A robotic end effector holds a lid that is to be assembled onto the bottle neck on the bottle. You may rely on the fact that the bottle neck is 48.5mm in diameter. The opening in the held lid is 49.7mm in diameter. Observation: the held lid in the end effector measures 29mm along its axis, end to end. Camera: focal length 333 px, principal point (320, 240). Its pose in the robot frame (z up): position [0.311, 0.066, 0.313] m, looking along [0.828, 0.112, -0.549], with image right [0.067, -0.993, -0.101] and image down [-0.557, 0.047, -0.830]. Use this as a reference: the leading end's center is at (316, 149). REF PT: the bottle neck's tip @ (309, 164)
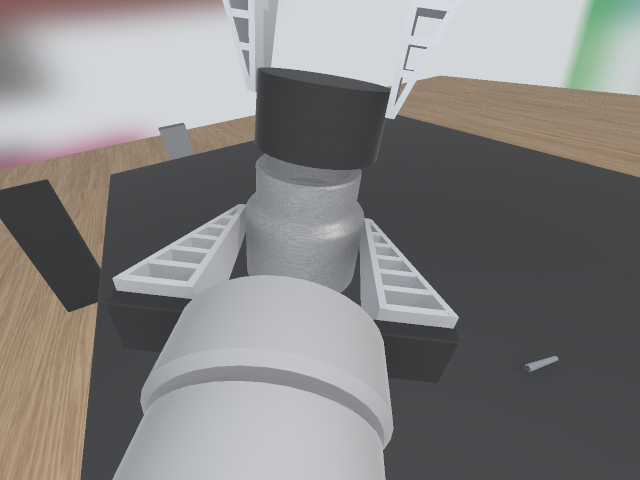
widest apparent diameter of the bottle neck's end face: 102 px
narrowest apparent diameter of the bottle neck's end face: 39 px
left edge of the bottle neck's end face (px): (258, 159)
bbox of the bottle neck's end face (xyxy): [258, 147, 359, 186]
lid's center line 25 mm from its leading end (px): (324, 88)
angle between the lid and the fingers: 0°
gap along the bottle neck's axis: 0.72 cm
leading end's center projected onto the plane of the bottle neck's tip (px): (314, 164)
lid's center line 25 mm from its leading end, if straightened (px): (321, 89)
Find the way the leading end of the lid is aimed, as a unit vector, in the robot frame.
[-0.07, 0.24, -0.97]
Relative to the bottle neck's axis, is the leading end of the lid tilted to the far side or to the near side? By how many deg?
near side, 4°
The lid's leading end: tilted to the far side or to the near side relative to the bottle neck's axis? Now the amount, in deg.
near side, 4°
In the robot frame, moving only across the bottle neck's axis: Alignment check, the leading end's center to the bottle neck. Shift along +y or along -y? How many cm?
+y, 0.23 cm
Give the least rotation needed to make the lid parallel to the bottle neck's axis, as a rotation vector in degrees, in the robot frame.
[-2, -4, -1]
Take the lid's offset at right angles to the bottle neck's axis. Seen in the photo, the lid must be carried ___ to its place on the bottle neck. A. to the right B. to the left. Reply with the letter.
B
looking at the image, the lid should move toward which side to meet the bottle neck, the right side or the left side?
the left side
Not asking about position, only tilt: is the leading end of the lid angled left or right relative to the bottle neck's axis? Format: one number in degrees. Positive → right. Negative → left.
-2
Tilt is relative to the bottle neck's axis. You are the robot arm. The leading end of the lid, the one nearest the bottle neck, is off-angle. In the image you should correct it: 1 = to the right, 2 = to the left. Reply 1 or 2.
1
